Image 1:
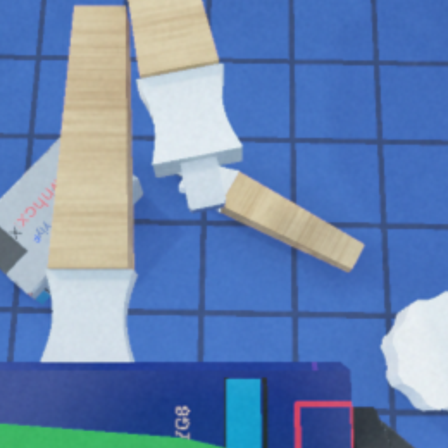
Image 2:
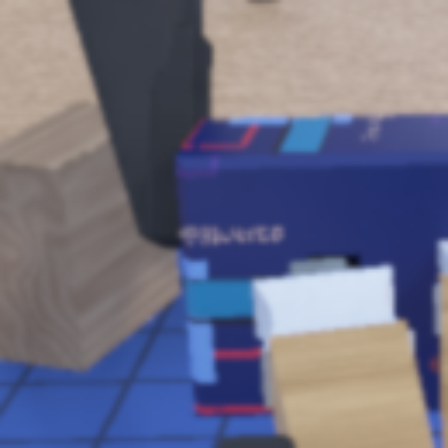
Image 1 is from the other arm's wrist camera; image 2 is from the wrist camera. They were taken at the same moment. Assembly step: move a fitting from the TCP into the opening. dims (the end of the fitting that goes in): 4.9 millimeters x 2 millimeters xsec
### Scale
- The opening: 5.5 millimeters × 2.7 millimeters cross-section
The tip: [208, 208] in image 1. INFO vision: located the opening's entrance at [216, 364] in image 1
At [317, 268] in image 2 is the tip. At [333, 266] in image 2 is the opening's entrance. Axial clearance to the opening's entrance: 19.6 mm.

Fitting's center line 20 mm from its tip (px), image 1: [179, 73]
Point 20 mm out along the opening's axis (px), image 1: [216, 218]
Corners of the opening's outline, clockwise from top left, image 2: [306, 255], [359, 254], [360, 278], [307, 279]
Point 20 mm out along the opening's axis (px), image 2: [309, 346]
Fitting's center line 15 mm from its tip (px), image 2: [334, 347]
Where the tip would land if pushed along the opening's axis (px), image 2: [339, 199]
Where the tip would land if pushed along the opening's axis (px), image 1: [207, 362]

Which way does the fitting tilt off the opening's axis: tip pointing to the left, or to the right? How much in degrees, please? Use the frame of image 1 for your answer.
12° right

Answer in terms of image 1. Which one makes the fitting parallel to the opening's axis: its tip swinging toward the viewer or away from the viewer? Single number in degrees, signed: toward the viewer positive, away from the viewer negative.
-5

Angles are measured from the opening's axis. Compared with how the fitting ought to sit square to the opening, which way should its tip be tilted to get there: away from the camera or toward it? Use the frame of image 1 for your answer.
Away from the camera

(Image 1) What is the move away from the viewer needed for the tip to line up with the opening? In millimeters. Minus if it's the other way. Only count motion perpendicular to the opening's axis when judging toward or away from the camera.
7.3

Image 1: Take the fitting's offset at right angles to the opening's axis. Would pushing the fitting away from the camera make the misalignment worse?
No
